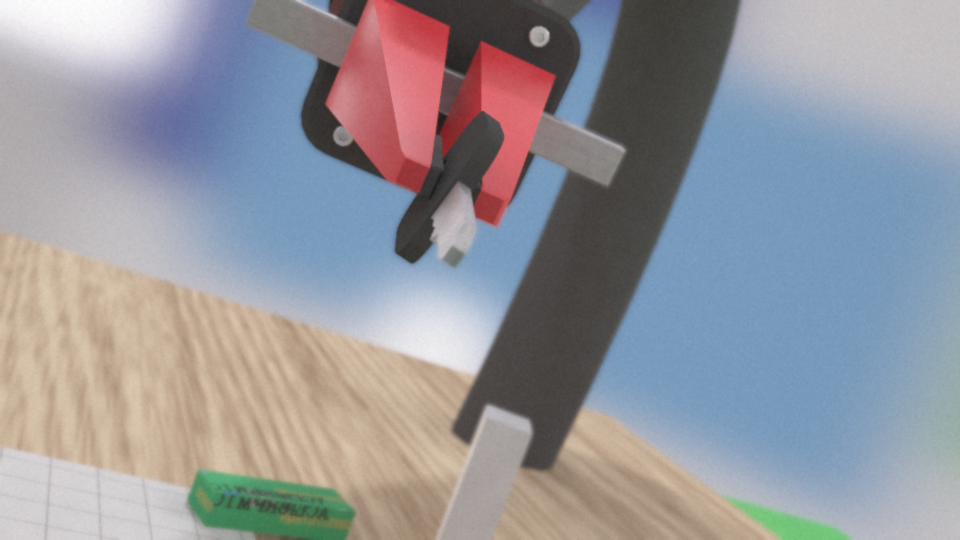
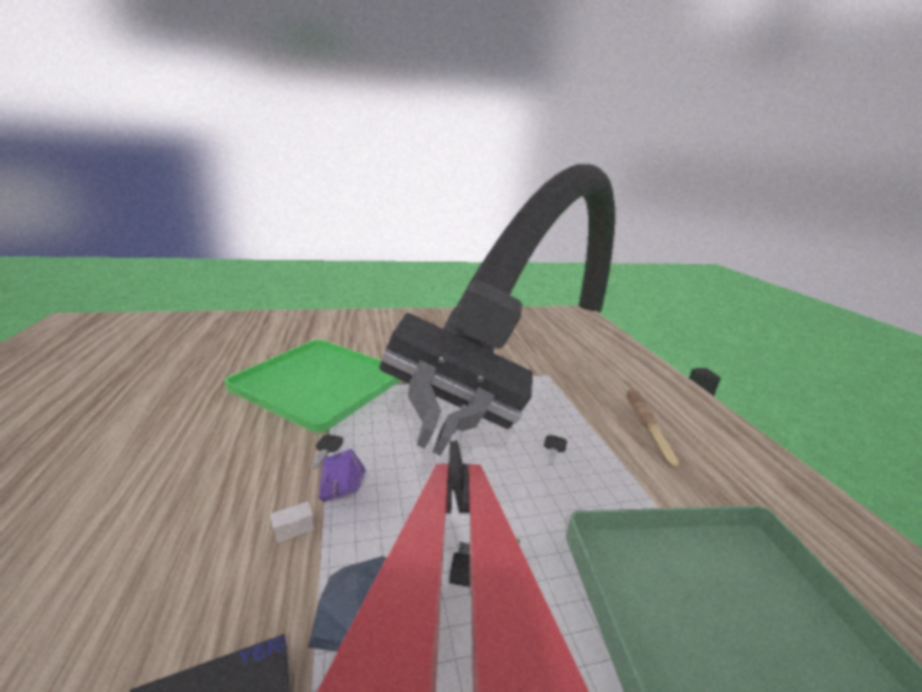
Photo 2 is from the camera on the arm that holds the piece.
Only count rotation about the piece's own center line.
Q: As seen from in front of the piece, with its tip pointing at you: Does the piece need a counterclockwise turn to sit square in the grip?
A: Yes
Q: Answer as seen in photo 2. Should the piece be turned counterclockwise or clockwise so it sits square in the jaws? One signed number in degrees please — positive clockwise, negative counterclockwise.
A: 12
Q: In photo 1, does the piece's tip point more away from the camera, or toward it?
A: Toward
